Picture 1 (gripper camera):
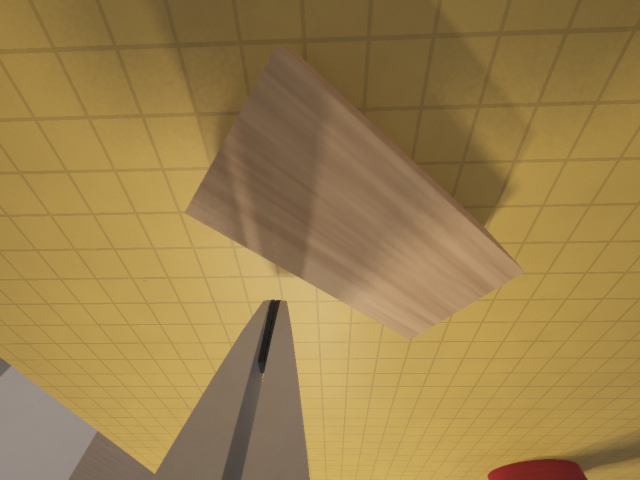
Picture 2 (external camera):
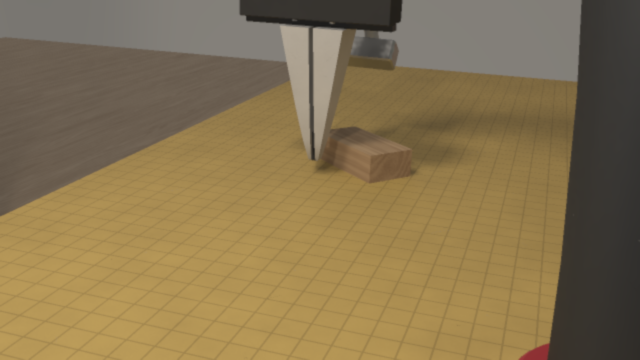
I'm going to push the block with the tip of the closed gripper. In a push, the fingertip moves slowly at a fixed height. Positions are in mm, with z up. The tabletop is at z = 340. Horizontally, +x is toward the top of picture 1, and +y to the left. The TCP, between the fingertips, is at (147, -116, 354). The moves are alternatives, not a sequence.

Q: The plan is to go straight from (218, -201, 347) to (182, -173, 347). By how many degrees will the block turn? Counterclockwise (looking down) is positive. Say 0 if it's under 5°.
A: -22

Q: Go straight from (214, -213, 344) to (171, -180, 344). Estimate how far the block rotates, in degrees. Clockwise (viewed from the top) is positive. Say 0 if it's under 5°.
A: 26

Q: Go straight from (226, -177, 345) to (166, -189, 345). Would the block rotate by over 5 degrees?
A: Yes

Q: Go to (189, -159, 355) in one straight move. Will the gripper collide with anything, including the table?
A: Yes.

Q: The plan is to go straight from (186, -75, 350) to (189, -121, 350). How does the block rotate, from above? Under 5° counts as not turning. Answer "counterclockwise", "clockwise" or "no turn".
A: clockwise

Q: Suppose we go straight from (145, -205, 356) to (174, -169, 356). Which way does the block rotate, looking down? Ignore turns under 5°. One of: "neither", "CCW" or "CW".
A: neither

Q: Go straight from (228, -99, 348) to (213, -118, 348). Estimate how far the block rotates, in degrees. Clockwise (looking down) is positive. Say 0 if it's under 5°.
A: 0

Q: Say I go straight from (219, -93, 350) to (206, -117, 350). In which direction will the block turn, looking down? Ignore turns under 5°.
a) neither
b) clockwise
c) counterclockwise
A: a

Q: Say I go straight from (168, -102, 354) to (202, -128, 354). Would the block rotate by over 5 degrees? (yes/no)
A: yes
